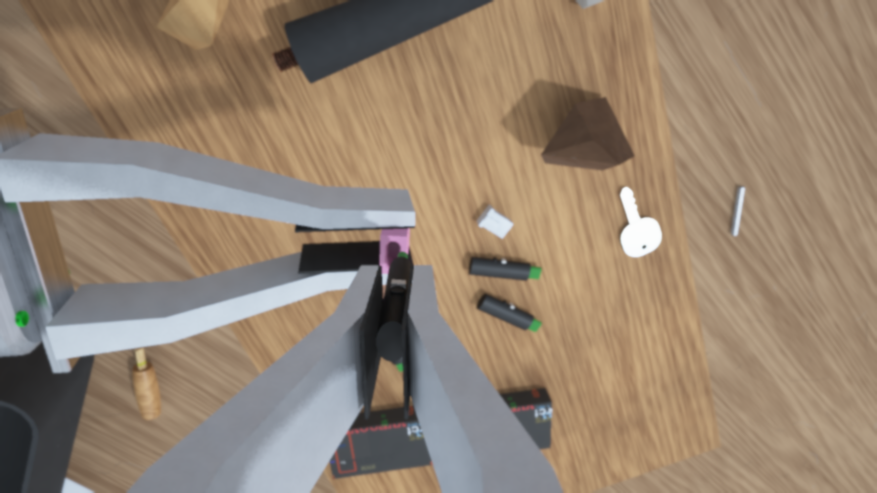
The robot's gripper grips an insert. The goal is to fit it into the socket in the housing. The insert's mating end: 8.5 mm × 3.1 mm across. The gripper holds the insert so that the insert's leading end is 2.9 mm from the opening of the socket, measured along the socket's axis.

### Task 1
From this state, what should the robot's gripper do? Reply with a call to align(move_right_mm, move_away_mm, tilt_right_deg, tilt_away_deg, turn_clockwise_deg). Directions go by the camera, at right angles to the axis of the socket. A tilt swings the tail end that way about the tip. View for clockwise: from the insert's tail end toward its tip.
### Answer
align(-3.3, -0.6, 0, 1, -1)

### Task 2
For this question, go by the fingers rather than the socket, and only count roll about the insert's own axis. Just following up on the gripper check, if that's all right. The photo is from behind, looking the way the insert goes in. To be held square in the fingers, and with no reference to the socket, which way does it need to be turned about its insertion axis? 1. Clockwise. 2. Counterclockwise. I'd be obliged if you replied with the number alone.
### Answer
2

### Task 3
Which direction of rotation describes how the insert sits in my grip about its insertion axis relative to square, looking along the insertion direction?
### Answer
Clockwise
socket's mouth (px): (393, 255)
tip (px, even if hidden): (402, 262)
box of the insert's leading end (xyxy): [397, 251, 407, 273]
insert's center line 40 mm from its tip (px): (393, 331)
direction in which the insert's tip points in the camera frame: [0.00, -0.41, 0.91]
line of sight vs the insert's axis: 26°
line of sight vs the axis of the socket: 26°
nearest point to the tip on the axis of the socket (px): (392, 259)
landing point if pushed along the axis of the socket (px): (402, 258)
